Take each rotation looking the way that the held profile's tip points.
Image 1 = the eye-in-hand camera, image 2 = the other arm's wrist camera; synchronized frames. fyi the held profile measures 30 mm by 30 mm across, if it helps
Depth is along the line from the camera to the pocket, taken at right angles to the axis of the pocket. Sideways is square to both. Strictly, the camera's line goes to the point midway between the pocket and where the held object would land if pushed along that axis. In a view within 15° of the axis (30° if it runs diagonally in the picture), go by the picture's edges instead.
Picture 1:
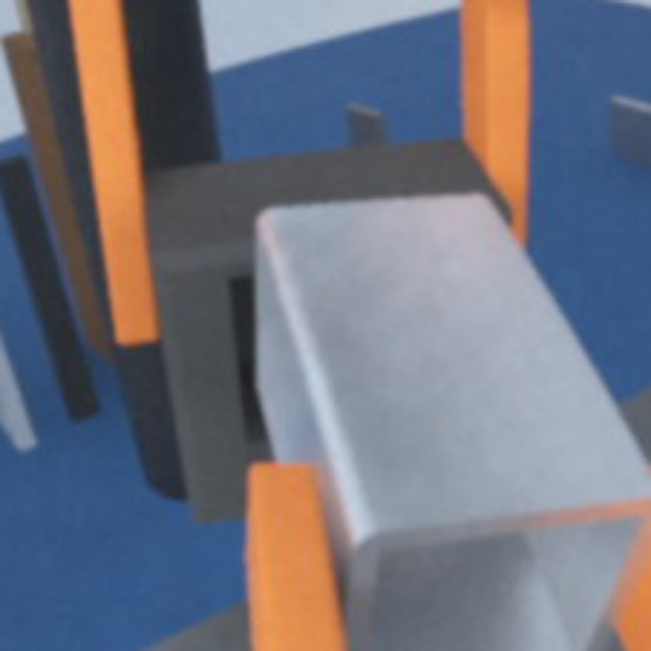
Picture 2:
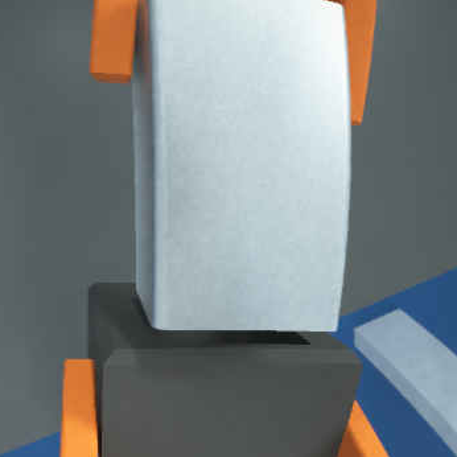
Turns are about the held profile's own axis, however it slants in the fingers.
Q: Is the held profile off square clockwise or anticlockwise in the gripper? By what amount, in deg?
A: anticlockwise, 3 degrees
